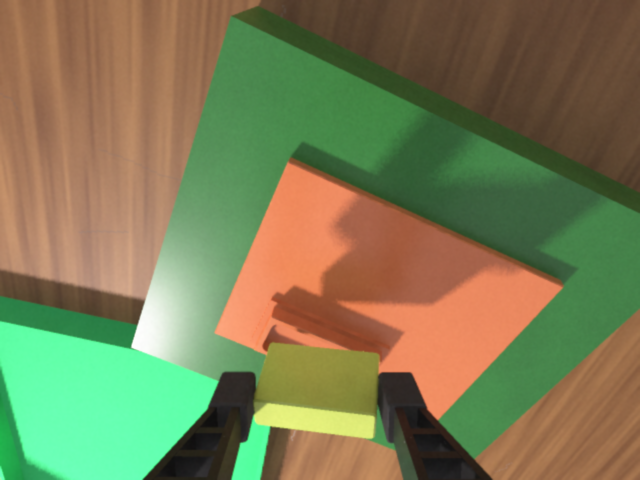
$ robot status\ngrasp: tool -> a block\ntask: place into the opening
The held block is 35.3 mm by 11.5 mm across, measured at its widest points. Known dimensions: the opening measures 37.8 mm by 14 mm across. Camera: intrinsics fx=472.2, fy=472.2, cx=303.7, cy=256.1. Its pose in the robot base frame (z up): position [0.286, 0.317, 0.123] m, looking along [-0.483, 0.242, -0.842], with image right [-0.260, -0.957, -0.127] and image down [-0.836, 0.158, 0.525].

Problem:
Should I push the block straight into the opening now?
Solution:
Not yet. Swing the block's back end 3.1° towards the camera, pivoting on its leading end. Twist it 24.0° clockwise, as seen from its back end. Move the block 2.4 mm left and 7.2 mm away from the camera. Then guide it straight in.
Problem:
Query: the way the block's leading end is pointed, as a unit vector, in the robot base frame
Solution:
[0.04, -0.05, -1.00]
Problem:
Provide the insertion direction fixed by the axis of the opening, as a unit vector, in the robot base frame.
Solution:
[0.00, 0.00, -1.00]
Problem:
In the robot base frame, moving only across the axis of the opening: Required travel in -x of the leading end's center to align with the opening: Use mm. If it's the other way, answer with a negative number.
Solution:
+5.9
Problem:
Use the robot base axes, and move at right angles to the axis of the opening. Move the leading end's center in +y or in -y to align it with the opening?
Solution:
+y
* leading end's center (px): [323, 359]
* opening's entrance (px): [317, 356]
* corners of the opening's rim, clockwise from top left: [274, 322], [375, 363], [357, 388], [260, 349]
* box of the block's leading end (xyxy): [271, 342, 377, 375]
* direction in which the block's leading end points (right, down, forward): [0.16, -0.56, 0.81]
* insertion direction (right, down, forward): [0.13, -0.53, 0.84]
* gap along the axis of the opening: 8.1 mm
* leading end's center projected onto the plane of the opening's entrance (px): [326, 342]
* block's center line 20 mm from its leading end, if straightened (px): [317, 407]
